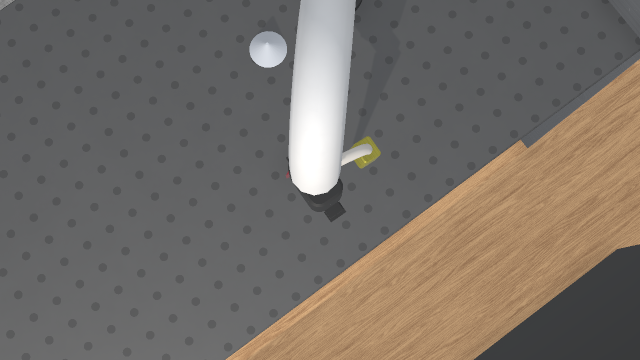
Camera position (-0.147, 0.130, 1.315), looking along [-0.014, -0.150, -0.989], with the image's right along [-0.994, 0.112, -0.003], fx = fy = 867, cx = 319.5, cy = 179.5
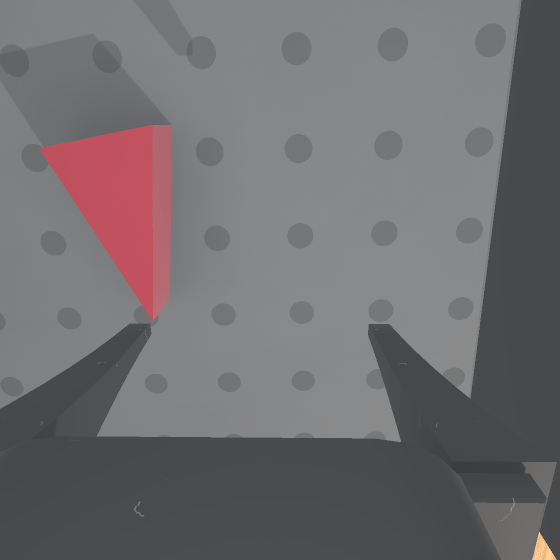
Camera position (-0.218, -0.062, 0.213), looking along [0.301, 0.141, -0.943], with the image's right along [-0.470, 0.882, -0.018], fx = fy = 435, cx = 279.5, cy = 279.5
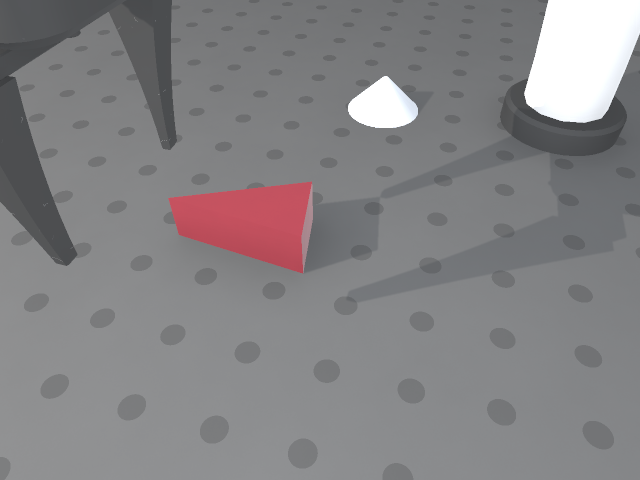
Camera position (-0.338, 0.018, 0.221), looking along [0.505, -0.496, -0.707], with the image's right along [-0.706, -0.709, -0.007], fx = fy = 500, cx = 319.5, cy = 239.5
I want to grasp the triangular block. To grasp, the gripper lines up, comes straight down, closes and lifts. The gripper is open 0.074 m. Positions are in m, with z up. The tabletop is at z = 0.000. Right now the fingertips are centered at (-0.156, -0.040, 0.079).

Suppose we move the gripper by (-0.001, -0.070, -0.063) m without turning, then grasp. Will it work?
Yes

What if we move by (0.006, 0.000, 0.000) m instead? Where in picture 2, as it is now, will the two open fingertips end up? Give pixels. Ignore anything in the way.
(143, 343) and (358, 343)

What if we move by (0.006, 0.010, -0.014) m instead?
(181, 336) and (377, 336)
